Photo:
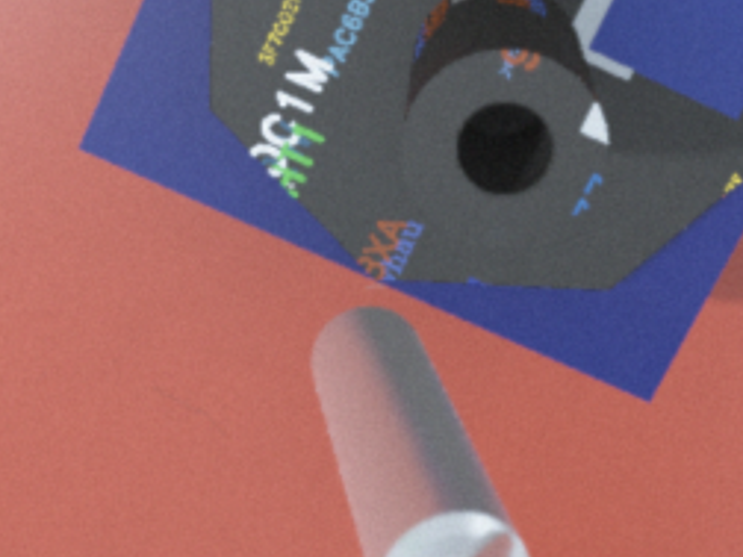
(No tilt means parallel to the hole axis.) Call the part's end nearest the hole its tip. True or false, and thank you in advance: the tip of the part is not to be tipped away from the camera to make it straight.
True

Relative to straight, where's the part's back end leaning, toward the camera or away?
It's leaning toward the camera.

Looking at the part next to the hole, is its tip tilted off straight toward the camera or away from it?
Its tip is tilted off away from the camera.

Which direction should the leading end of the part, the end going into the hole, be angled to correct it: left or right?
right

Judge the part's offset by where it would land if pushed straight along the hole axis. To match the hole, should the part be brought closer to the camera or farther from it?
Closer

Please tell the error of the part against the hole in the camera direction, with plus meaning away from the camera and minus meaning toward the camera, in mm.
+5.9 mm

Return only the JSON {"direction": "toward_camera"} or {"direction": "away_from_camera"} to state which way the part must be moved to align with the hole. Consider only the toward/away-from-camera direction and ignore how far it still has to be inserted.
{"direction": "toward_camera"}

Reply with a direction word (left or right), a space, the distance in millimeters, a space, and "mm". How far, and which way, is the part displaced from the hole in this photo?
left 14.9 mm

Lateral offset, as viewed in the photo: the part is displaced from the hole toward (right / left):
Left

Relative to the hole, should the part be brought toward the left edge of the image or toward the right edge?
It should be brought toward the right edge.
